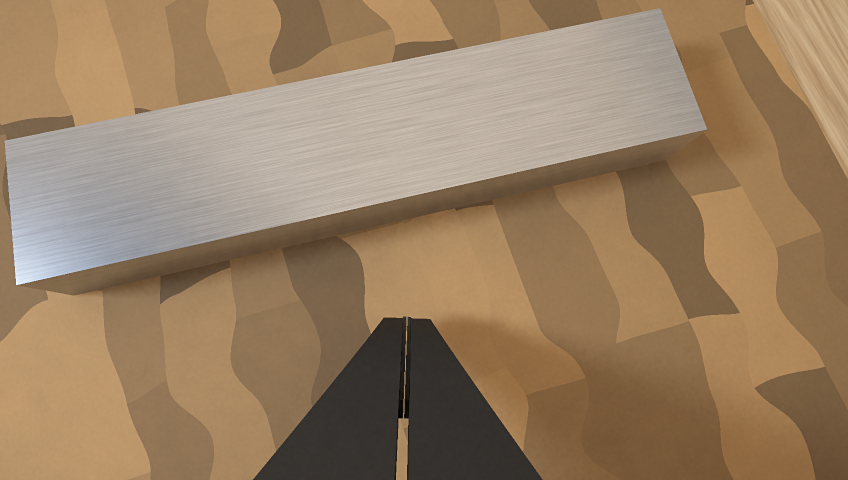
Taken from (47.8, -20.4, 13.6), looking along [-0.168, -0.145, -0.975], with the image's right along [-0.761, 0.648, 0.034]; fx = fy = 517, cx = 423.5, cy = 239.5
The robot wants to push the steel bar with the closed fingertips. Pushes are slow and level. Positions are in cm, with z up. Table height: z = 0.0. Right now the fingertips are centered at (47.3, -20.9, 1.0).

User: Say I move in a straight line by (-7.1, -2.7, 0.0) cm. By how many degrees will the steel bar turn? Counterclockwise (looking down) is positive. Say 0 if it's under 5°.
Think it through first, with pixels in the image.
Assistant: The push goes from (406, 324) to (543, 76).
In the image, it goes mostly up.
The center of mass is at (368, 151).
The push's line passes right of the center of mass.
Pushing up, right of the center of mass, turns it counterclockwise.
Answer: 18

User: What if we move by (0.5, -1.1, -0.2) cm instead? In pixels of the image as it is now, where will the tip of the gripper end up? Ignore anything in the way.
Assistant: (363, 305)
